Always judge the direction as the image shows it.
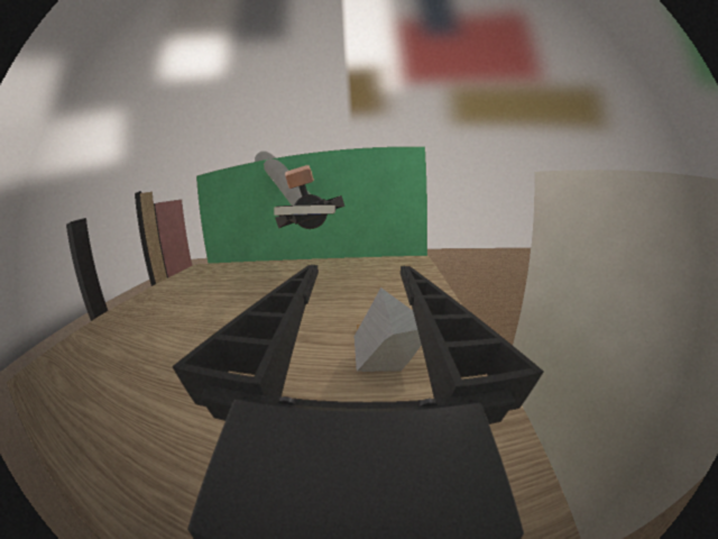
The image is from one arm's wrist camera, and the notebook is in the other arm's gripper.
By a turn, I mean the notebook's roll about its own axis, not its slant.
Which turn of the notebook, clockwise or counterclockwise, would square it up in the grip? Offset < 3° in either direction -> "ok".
counterclockwise
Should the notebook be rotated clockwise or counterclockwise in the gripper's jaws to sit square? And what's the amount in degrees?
counterclockwise, 17°
